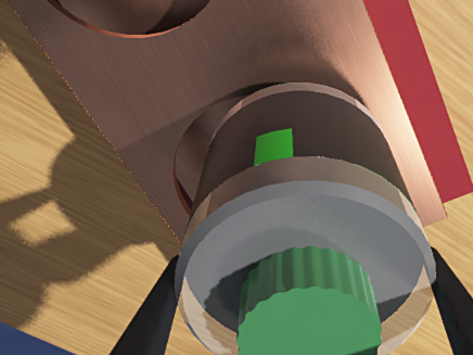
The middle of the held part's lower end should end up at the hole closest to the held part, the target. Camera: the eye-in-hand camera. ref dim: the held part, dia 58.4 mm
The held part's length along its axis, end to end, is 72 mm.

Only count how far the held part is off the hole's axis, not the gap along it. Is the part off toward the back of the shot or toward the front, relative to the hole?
Toward the front
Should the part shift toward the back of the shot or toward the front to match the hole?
Toward the back
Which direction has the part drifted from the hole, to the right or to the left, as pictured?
It has drifted to the right.
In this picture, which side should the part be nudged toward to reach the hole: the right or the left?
It should be nudged toward the left.
